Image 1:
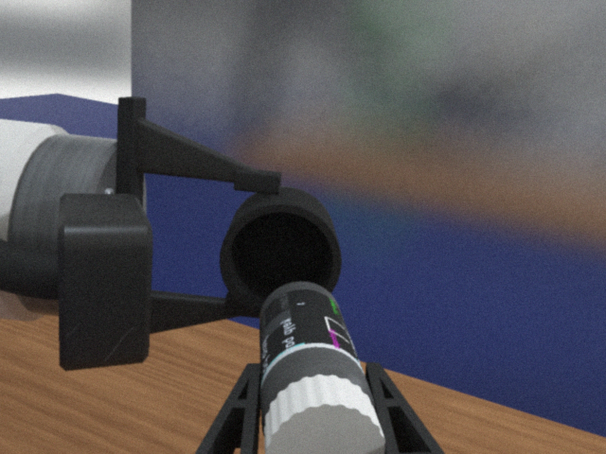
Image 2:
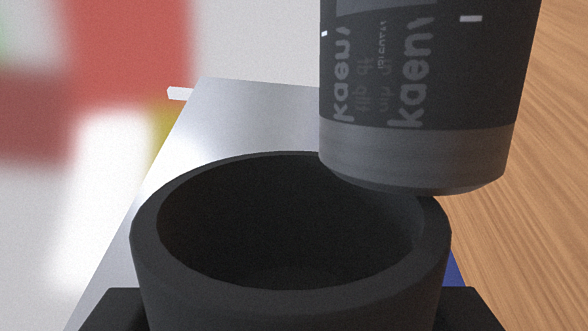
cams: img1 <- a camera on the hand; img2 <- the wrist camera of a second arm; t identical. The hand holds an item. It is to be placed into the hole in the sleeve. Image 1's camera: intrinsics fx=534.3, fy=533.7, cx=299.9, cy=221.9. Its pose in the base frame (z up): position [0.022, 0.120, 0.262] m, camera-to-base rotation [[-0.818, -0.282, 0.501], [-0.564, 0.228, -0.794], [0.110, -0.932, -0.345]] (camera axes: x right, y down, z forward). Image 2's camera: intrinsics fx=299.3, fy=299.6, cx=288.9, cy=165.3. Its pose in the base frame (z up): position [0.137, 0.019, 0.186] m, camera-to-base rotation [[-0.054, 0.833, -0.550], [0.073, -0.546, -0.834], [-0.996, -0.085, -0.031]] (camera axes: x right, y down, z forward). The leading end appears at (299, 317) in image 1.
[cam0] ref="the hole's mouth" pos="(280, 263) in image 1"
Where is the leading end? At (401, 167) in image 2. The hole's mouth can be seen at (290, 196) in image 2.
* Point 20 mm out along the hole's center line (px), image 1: (279, 284)
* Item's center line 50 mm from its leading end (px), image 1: (314, 396)
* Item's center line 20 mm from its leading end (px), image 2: (414, 42)
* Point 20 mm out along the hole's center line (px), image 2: (288, 50)
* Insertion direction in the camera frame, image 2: [0.01, 0.93, 0.37]
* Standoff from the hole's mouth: 1.0 mm
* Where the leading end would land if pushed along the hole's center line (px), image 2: (401, 172)
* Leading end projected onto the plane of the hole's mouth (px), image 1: (299, 316)
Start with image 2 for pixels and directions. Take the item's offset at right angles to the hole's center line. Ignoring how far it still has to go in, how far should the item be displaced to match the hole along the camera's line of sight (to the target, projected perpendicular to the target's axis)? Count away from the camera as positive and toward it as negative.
-12.6 mm
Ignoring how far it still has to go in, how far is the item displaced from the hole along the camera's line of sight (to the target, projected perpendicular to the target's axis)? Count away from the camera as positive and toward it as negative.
+12.6 mm
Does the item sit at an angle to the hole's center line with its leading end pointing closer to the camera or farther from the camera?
Closer
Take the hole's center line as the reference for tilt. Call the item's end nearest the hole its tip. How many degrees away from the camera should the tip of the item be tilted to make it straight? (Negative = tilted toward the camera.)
3°
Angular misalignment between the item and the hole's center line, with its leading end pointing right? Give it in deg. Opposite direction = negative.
1
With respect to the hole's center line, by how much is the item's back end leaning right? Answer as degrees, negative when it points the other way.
-1
